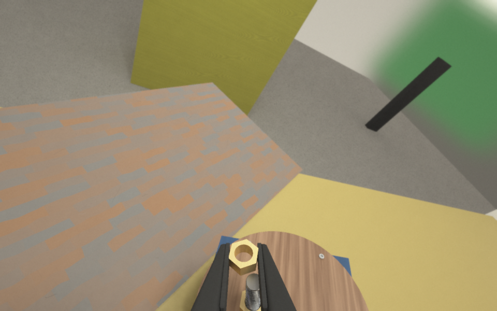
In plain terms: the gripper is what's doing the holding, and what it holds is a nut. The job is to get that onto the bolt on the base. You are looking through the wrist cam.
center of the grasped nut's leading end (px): [243, 260]
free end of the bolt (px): [254, 281]
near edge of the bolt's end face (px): [254, 290]
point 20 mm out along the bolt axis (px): [255, 264]
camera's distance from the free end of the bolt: 14.8 cm
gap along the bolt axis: 1 mm
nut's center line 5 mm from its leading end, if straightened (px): [243, 256]
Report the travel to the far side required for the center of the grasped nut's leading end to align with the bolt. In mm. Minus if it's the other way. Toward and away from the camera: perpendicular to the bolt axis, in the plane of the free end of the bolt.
-11
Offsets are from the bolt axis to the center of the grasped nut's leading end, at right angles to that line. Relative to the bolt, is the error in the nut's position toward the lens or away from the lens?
Away from the lens
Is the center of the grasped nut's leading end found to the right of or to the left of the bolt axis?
left
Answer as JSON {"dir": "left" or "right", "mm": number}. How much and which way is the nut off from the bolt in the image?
{"dir": "left", "mm": 7}
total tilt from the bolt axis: 2°
